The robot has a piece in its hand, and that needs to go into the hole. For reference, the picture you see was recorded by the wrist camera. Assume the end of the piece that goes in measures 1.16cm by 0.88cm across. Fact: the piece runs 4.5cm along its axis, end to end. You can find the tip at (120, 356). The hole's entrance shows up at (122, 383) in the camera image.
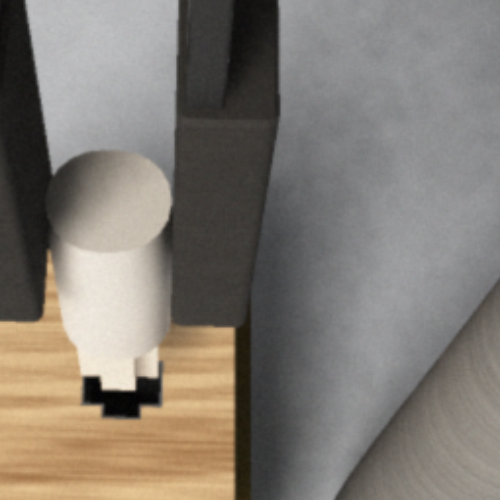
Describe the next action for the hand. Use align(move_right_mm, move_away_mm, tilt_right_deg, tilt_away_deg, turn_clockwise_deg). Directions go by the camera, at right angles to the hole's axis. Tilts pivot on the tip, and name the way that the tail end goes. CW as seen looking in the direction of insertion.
align(0.0, 0.2, 0, 0, 0)
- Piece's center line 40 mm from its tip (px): (110, 224)
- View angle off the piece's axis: 24 deg
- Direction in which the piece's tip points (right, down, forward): [0.02, 0.36, 0.93]
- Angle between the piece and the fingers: 0 deg
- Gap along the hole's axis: 11.0 mm
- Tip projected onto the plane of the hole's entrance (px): (122, 384)
